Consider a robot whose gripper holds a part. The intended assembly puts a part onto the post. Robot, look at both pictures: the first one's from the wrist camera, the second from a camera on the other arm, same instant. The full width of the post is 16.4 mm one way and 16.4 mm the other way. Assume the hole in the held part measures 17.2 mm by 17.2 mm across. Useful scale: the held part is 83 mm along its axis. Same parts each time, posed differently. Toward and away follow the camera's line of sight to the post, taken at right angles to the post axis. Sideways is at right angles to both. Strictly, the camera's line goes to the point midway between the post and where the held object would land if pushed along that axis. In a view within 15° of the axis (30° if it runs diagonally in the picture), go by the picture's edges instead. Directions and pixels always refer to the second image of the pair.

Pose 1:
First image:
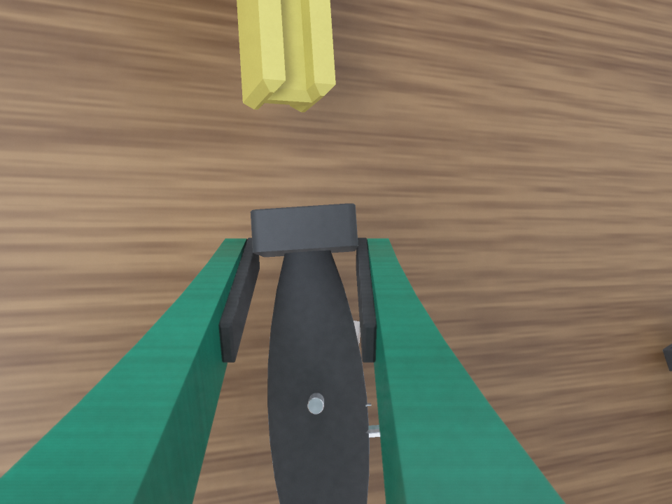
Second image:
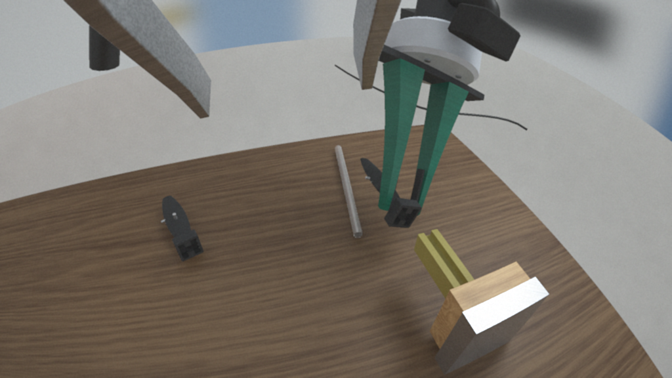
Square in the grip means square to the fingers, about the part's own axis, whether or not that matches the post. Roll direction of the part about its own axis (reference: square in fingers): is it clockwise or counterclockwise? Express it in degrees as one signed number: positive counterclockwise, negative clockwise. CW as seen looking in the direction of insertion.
0
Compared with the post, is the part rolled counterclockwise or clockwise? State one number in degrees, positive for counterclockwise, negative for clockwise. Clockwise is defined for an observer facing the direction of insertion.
+23
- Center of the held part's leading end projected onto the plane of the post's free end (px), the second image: (420, 239)

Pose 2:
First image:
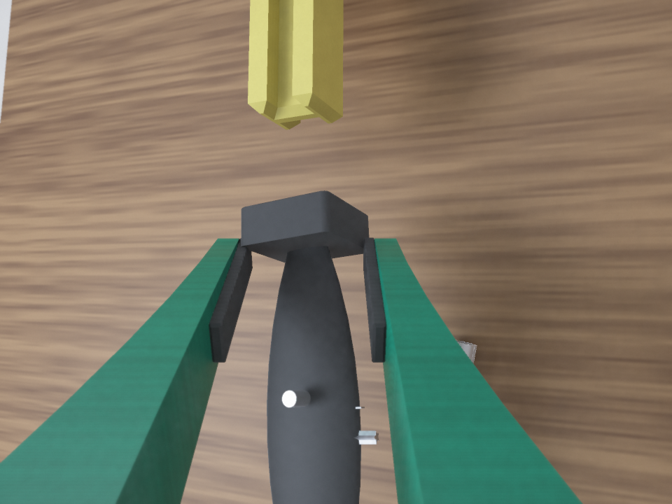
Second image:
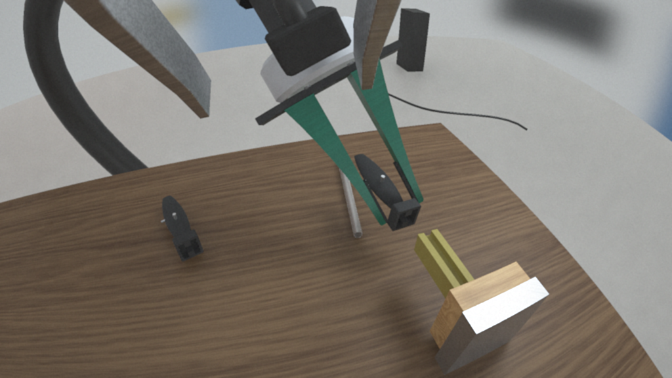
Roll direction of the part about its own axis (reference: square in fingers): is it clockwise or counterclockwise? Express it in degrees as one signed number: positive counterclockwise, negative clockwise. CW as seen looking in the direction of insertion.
+27
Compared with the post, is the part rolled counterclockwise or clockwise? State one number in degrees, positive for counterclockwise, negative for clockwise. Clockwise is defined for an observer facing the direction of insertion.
+2
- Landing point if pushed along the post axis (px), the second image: (420, 238)

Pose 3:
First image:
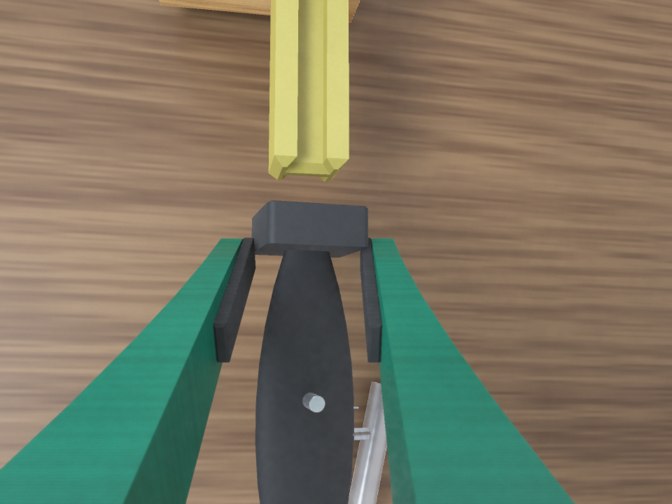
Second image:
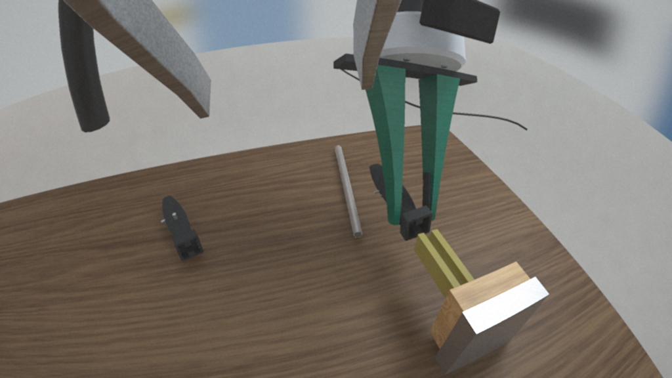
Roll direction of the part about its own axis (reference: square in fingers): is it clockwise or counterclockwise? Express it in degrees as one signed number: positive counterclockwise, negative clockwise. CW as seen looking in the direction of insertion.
-17
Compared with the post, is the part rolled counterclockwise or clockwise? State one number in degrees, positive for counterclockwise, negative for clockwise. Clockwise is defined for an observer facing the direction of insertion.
-7
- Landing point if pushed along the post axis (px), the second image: (424, 235)
